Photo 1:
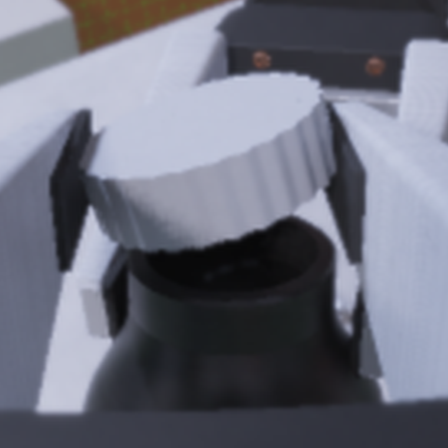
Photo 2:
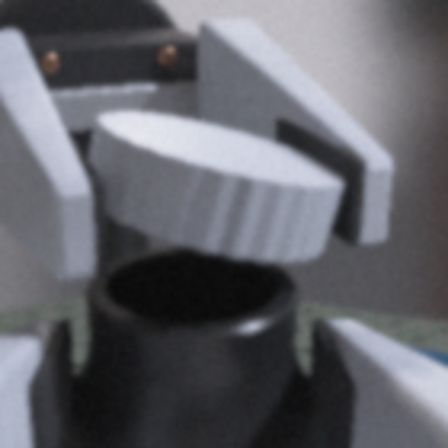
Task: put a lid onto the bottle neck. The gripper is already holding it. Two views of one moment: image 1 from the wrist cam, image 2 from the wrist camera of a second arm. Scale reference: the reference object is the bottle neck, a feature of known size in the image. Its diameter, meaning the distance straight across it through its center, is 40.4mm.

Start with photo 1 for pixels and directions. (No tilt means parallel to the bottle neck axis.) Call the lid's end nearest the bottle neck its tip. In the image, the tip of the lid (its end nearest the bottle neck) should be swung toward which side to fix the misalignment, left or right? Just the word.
left

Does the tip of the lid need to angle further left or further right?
Further left

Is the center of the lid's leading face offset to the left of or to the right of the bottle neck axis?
left

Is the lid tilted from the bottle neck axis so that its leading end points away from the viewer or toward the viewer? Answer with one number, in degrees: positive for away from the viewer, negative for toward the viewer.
0

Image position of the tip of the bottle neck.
(231, 248)

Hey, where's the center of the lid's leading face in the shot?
(217, 186)

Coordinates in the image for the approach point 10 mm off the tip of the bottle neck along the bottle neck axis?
(231, 200)

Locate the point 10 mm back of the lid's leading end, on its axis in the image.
(201, 136)

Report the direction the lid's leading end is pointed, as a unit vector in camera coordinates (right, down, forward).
[0.27, 0.92, 0.28]

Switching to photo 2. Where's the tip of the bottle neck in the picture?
(191, 283)

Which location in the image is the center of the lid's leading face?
(203, 213)

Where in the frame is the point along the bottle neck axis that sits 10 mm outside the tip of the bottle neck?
(191, 233)

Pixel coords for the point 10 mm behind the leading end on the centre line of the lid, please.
(217, 161)

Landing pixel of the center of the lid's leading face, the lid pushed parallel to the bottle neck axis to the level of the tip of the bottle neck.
(203, 279)

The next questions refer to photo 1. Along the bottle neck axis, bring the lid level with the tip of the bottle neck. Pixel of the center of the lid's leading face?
(218, 251)
